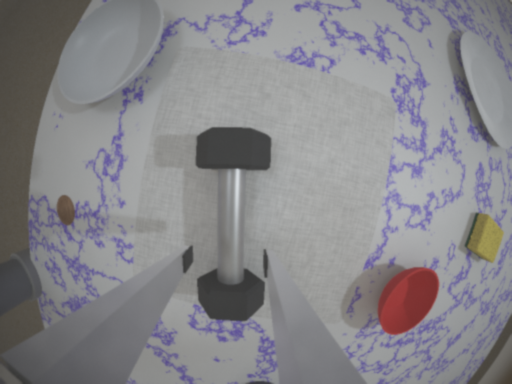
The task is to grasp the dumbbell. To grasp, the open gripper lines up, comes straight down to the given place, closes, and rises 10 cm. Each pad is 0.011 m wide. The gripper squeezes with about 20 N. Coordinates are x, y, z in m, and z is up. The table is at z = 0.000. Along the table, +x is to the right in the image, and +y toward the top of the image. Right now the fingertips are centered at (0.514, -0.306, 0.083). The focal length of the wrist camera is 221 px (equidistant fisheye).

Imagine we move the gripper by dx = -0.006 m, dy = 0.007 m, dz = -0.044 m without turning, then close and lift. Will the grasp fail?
Yes.
